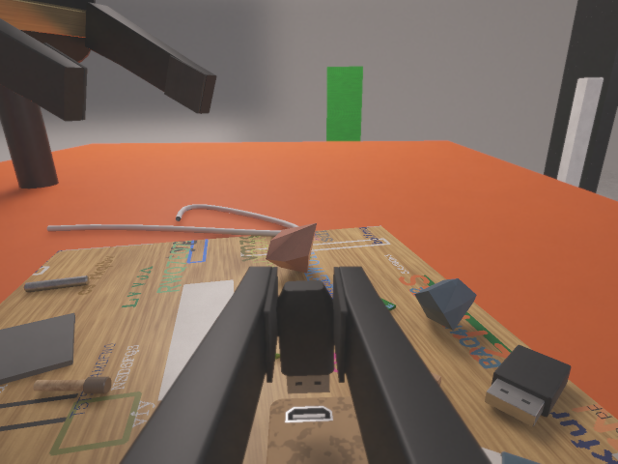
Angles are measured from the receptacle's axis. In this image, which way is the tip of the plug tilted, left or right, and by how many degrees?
Right, 2 degrees

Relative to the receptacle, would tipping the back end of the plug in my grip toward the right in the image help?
Yes

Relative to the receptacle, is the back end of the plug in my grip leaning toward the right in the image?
No

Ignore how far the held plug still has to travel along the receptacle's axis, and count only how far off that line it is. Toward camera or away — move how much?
0.9 mm away from the camera.
